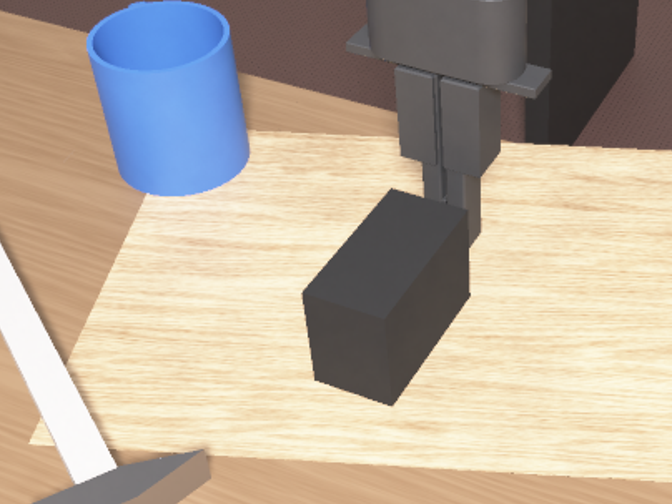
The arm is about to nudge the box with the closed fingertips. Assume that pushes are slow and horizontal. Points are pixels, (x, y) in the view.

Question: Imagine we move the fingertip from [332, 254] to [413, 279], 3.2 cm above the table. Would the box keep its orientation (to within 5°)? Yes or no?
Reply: No
